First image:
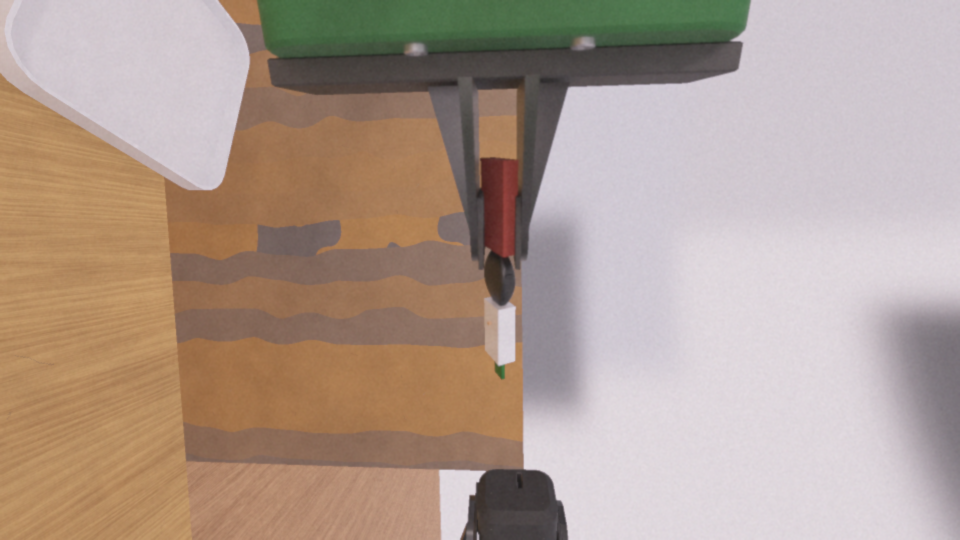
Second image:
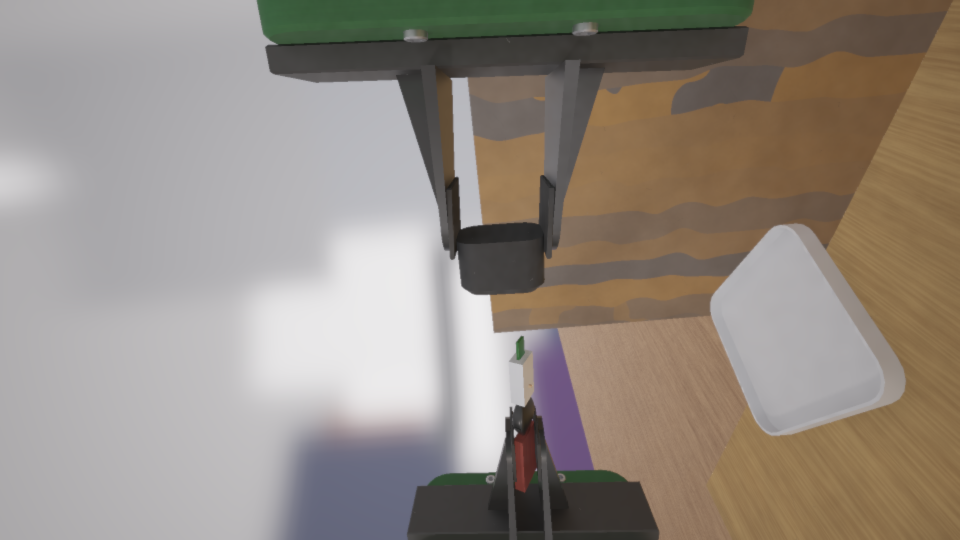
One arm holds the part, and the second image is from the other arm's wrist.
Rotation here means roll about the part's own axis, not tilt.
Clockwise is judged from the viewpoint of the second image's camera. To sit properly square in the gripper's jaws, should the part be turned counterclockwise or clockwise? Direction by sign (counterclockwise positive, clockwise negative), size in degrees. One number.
+26
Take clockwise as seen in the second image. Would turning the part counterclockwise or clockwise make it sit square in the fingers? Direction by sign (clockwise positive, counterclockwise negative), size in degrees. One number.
-26
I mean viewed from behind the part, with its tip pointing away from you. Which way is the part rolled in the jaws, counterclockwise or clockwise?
counterclockwise
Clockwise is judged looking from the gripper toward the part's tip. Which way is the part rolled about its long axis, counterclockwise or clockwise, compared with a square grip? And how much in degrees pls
counterclockwise, 26°
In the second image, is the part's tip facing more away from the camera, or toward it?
toward
